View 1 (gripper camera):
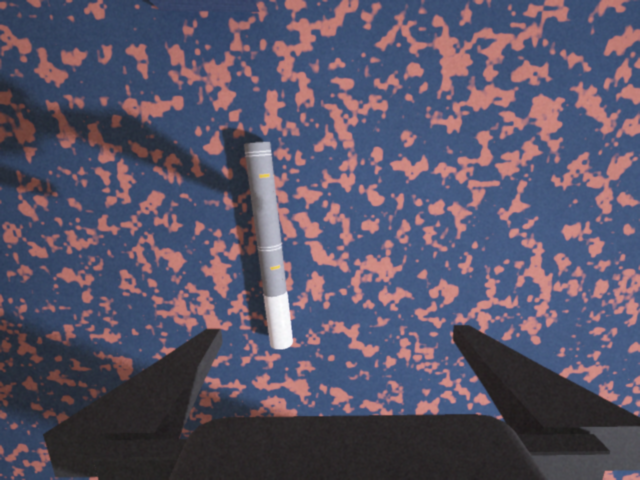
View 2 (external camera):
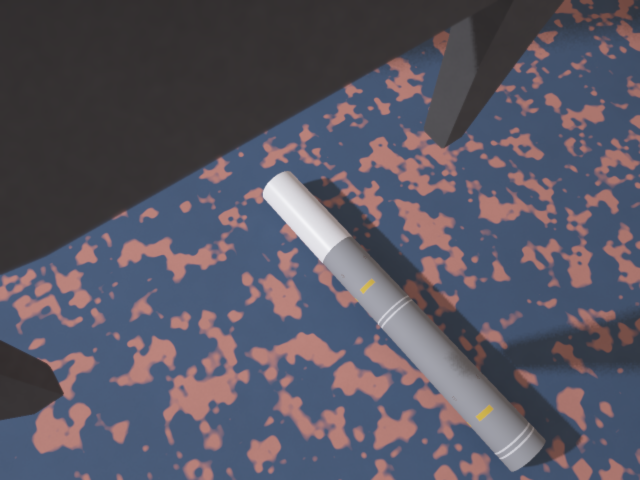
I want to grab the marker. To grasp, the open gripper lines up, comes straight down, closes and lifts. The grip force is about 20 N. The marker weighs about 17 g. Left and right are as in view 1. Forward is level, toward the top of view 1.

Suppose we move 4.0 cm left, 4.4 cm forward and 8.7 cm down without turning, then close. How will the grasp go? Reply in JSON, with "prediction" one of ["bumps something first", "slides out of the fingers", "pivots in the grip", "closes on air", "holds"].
{"prediction": "holds"}

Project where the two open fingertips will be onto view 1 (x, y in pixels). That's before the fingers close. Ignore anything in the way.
(193, 203) and (346, 200)

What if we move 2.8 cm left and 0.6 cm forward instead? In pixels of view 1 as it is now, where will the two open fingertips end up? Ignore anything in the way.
(154, 323) and (388, 320)

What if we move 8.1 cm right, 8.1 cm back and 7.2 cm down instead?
(374, 382) and (516, 380)

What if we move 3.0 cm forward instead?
(216, 268) and (460, 265)

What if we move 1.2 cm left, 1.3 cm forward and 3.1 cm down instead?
(214, 280) and (409, 277)

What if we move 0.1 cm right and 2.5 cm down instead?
(237, 308) and (434, 305)

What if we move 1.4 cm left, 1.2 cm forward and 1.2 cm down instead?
(197, 298) and (415, 295)

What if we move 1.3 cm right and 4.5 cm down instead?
(268, 291) and (445, 289)

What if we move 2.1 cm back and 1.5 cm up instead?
(215, 401) and (462, 398)
